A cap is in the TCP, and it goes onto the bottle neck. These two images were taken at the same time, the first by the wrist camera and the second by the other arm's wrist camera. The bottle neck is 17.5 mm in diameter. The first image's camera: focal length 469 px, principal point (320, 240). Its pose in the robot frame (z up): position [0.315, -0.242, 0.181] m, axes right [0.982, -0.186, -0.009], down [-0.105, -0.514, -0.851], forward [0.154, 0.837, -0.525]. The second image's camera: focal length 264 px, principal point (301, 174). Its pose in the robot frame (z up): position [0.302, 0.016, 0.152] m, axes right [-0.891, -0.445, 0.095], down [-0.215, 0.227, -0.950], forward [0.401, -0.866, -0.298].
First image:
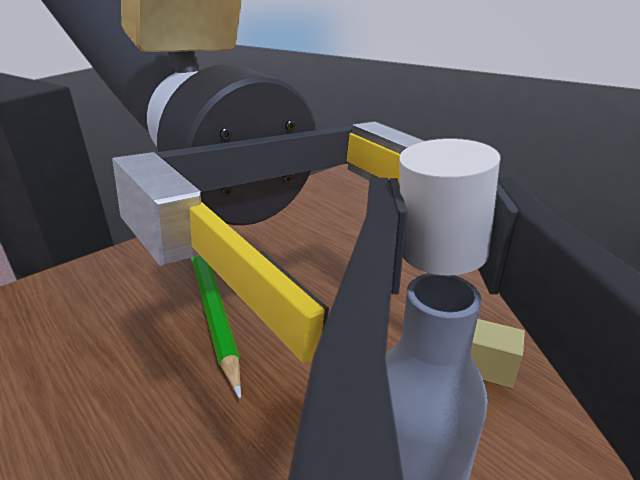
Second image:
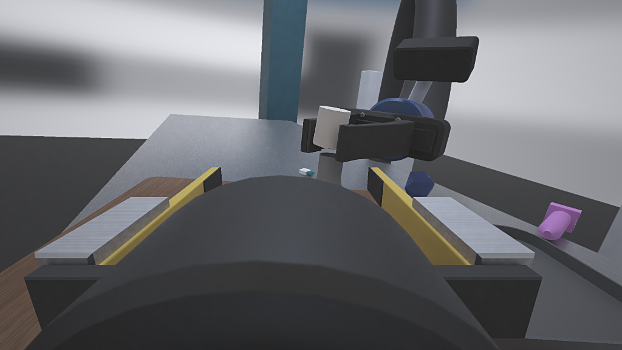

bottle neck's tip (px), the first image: (443, 292)
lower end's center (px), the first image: (443, 250)
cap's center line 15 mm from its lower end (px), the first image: (446, 195)
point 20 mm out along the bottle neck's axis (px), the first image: (455, 220)
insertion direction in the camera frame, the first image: [0.01, 0.85, 0.52]
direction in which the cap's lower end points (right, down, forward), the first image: [0.10, 0.84, 0.53]
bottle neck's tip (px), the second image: (331, 155)
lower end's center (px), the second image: (327, 145)
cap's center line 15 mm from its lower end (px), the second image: (332, 123)
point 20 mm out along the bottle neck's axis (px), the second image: (335, 126)
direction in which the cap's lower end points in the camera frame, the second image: [-0.17, 0.93, 0.34]
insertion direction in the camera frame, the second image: [-0.10, 0.95, 0.30]
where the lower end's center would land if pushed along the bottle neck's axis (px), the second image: (326, 156)
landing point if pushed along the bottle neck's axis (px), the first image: (439, 276)

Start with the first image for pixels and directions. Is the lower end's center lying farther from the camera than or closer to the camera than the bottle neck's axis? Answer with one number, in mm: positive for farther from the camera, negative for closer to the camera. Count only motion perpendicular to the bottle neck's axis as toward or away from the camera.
6

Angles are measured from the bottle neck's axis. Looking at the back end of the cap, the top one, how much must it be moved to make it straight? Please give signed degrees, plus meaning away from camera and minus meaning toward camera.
+2°

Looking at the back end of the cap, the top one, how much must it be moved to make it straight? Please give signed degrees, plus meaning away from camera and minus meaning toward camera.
+2°

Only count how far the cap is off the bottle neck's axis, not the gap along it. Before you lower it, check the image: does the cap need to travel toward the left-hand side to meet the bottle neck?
No

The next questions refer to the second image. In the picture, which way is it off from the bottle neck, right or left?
left
